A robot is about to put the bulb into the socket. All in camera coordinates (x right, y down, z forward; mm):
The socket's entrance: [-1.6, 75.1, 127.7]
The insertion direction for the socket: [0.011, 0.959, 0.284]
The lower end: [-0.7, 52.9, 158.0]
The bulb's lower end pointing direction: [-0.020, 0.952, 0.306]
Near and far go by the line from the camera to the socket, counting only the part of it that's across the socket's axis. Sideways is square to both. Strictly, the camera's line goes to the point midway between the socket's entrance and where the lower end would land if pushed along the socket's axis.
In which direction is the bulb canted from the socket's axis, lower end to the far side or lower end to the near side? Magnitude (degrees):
1° to the far side
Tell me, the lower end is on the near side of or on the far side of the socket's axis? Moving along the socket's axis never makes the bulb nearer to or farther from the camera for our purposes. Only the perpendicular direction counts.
Far side
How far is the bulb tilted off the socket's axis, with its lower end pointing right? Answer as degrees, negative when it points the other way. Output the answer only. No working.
-2
